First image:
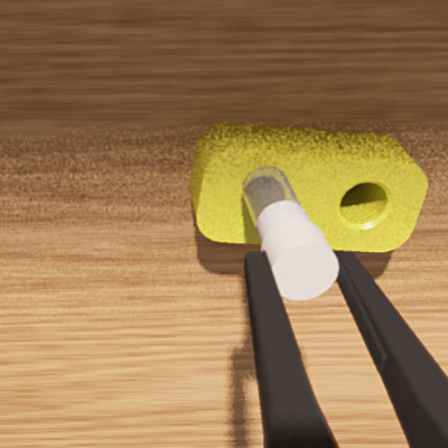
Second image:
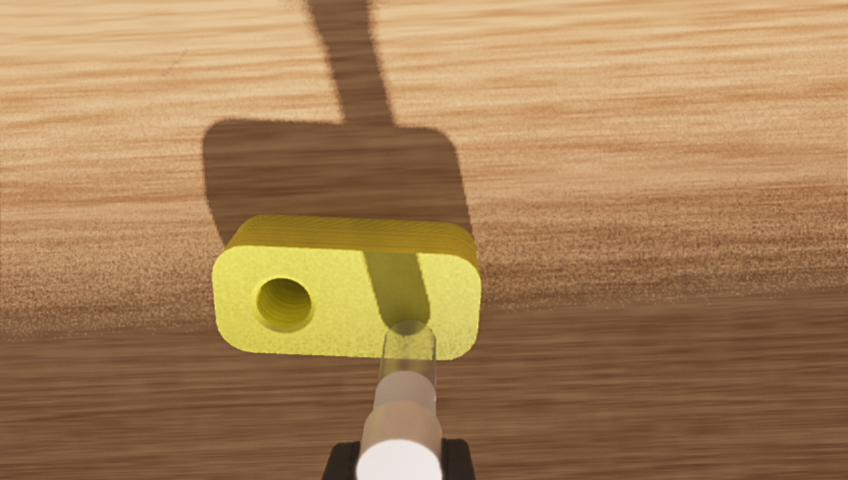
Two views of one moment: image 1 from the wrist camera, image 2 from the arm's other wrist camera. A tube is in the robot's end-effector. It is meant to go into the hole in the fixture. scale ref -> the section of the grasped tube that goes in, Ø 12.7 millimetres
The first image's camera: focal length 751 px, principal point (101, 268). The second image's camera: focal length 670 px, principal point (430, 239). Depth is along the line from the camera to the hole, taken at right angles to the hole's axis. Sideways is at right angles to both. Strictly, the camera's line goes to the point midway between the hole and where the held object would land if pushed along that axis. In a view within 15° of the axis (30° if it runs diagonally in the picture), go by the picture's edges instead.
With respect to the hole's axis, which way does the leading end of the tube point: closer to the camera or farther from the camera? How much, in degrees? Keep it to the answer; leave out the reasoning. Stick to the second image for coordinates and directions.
closer, 1°
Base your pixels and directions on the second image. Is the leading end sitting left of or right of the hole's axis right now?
right
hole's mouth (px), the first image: (364, 205)
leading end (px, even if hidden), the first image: (264, 185)
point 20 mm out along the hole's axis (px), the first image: (387, 241)
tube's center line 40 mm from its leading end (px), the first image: (299, 261)
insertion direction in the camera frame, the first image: [-0.01, -0.55, 0.84]
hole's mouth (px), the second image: (282, 304)
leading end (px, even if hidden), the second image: (410, 340)
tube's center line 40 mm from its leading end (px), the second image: (400, 455)
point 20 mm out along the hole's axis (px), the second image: (263, 349)
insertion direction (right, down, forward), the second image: [0.01, -0.39, 0.92]
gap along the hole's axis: 4.0 mm
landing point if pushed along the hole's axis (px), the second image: (410, 332)
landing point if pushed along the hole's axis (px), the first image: (261, 179)
